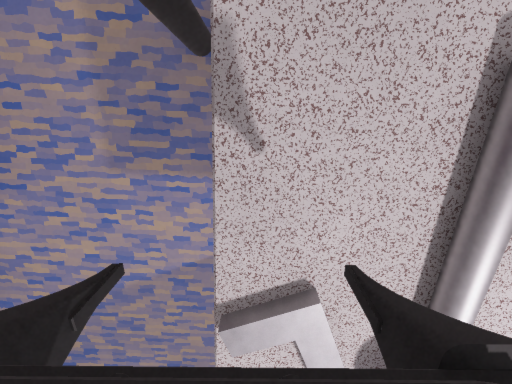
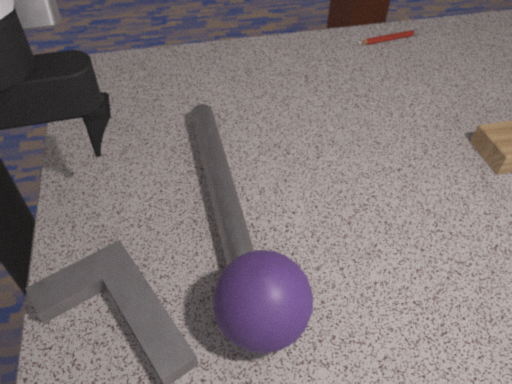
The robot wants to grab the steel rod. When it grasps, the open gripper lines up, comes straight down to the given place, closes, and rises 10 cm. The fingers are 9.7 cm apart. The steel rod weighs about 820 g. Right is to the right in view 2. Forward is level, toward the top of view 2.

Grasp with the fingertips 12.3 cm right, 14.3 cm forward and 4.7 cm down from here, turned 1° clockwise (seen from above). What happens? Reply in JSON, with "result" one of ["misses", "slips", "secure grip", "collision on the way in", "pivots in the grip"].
{"result": "misses"}
